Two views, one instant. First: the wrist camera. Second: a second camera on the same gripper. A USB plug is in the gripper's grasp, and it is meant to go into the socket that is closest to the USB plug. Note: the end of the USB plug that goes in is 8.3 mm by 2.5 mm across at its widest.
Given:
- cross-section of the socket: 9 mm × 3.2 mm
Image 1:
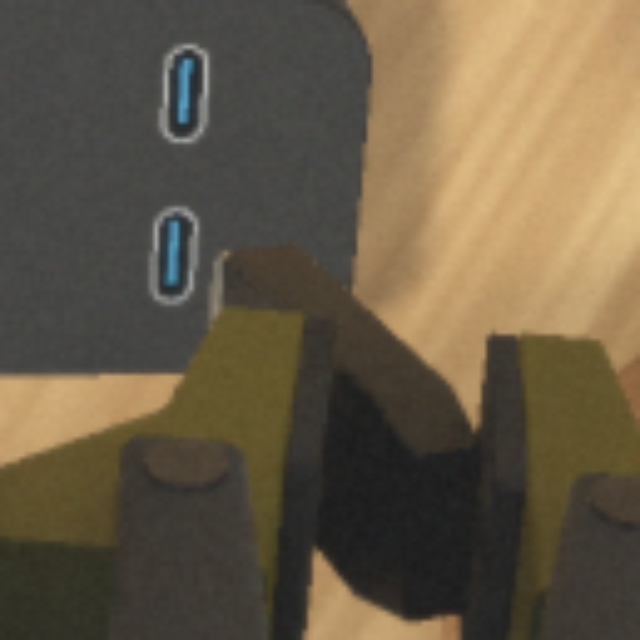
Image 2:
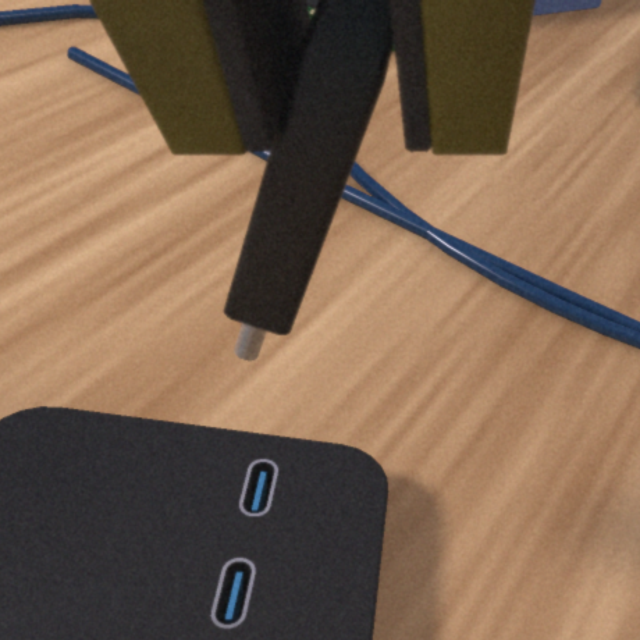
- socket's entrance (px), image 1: (185, 94)
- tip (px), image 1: (224, 299)
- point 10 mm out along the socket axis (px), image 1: (195, 131)
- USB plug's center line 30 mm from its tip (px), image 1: (379, 464)
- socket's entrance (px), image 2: (259, 487)
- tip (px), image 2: (251, 335)
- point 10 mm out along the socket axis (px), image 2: (258, 442)
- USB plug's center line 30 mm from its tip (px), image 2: (337, 76)
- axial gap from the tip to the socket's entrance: 34.2 mm
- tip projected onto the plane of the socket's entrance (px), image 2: (254, 517)
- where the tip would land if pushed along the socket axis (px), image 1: (184, 143)

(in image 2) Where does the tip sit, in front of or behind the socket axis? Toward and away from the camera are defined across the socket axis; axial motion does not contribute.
in front

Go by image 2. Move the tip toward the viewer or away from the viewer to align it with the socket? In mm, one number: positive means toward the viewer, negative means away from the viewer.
-5.0

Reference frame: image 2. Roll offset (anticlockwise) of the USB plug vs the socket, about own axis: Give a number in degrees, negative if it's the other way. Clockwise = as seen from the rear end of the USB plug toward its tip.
0

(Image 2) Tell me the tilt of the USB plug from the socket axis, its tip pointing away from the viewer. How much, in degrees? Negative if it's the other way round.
-1

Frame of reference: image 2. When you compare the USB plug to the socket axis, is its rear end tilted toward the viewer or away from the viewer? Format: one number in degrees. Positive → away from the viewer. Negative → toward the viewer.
1

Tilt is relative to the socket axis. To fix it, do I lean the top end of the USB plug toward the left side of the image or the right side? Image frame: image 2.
Left side

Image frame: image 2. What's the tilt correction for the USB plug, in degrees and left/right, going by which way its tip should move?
14° right
